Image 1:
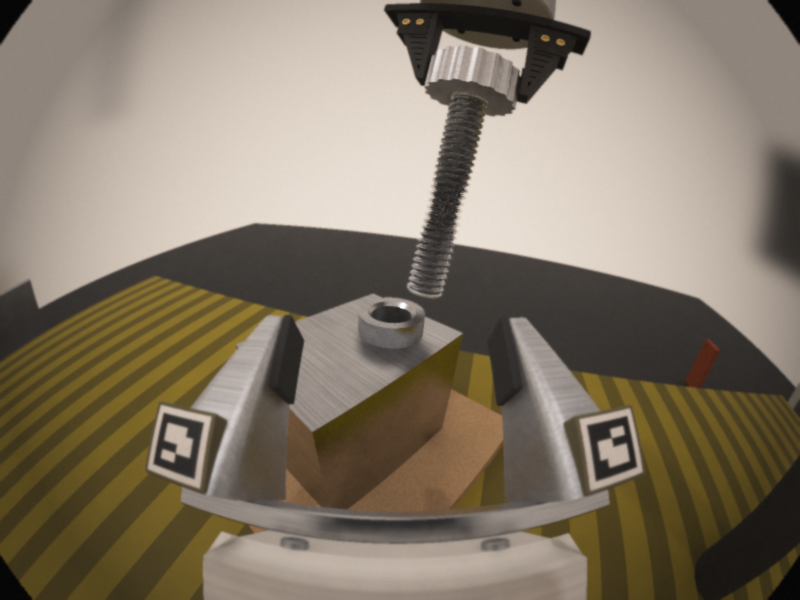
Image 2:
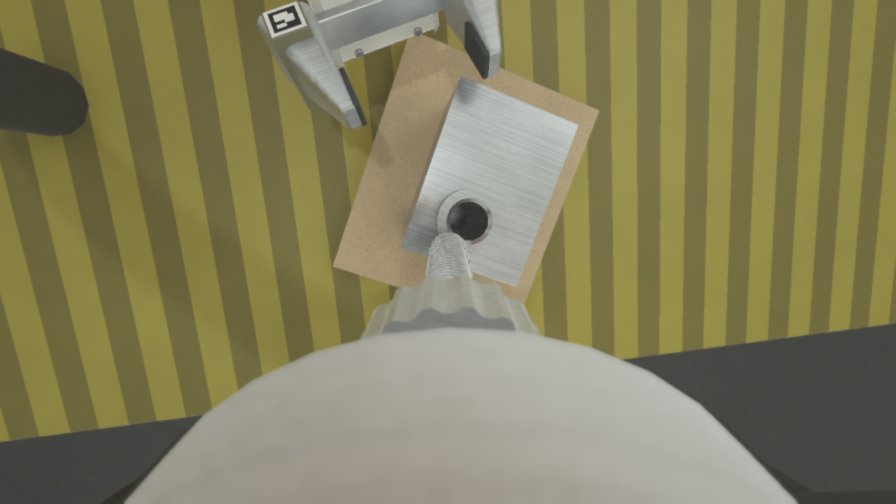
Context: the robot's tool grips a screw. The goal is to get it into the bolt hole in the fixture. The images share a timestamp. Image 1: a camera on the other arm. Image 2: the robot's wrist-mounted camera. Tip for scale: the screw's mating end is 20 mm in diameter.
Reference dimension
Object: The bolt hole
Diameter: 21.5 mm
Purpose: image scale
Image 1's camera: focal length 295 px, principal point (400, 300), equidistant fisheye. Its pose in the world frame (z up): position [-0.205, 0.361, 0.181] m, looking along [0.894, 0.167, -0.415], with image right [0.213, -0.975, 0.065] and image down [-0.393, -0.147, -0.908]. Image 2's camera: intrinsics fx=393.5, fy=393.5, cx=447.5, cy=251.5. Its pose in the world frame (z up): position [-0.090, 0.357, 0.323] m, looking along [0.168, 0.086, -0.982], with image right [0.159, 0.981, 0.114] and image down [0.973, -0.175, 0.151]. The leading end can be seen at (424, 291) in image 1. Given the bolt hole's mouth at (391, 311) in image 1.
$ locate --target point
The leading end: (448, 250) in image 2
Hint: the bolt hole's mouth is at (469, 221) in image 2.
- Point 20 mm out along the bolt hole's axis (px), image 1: (394, 275)
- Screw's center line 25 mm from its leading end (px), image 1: (435, 247)
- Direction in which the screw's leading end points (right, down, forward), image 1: [-0.21, 0.92, 0.34]
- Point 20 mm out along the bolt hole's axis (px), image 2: (476, 224)
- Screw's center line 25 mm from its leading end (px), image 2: (448, 264)
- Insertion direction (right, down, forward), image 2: [-0.11, -0.15, 0.98]
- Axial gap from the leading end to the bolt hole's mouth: 8.8 mm
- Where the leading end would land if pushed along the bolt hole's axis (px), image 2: (446, 247)
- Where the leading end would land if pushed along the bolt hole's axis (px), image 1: (422, 306)

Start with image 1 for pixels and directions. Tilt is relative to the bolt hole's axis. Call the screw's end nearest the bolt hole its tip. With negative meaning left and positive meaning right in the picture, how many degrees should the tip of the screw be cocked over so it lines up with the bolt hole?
8°

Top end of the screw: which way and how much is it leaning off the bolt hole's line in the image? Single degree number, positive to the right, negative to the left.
8°

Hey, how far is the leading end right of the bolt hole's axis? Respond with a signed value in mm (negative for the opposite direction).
+16.4

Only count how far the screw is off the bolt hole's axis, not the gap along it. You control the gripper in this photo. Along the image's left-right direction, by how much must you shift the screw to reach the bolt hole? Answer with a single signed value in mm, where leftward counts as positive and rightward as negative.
+16.4 mm

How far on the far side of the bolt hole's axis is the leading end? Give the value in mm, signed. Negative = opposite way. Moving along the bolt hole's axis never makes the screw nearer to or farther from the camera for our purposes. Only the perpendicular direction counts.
+9.6

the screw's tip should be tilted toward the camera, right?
no
